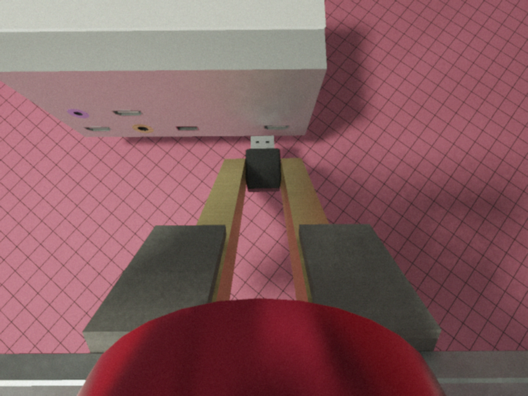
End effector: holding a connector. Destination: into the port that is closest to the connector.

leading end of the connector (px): [262, 137]
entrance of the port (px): [276, 127]
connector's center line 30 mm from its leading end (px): [263, 183]
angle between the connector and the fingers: 50°
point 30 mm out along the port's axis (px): [277, 174]
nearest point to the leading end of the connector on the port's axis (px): [276, 135]
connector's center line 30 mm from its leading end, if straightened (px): [262, 184]
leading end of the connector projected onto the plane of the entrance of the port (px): [262, 129]
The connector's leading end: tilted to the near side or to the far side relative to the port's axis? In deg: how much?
far side, 3°
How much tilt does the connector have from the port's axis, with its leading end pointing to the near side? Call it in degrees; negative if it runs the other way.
-3
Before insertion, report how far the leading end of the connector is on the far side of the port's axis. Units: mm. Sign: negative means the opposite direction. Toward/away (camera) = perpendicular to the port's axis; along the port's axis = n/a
+2.2
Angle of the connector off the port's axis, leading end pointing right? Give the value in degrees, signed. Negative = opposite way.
-1
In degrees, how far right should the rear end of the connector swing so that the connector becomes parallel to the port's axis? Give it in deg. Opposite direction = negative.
-1
